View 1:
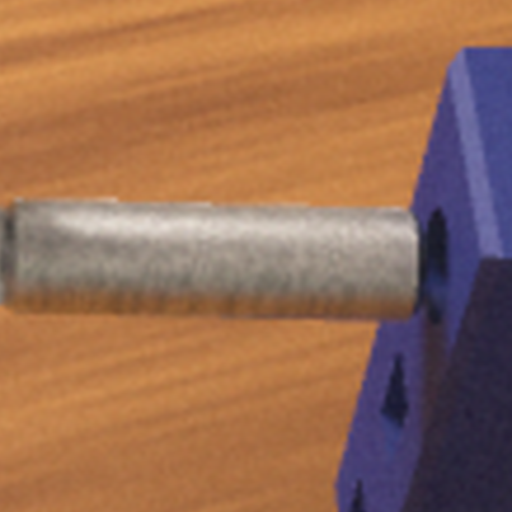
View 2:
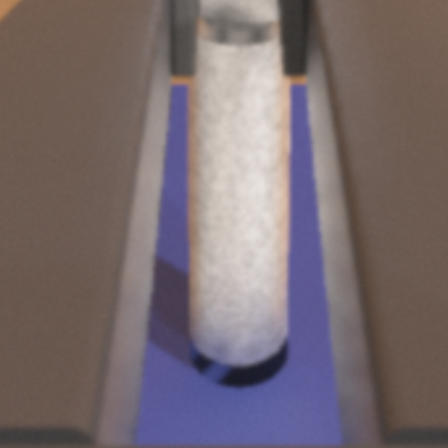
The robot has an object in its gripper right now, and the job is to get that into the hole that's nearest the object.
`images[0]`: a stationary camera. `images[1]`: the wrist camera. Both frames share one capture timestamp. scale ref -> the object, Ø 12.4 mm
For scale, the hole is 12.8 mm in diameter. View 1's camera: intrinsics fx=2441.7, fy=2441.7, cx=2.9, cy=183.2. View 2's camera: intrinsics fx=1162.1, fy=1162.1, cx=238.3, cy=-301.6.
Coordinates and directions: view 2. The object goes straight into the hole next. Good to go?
Yes. It's lined up and straight, so push it straight in.
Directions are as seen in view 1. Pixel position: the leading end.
(417, 265)
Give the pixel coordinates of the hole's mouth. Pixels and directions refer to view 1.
(436, 266)
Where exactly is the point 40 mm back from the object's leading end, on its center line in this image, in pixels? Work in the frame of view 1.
(48, 256)
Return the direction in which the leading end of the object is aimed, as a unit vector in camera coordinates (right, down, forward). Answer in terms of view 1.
[1.00, 0.03, 0.04]
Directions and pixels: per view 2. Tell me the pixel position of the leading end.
(238, 335)
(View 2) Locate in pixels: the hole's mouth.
(239, 348)
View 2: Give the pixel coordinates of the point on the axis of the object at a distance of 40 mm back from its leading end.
(239, 49)
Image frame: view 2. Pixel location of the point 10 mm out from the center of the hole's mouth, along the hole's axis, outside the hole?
(239, 280)
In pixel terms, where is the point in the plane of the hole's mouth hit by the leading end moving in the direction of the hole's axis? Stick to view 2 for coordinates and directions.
(238, 349)
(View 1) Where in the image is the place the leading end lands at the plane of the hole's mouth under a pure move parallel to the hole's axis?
(436, 265)
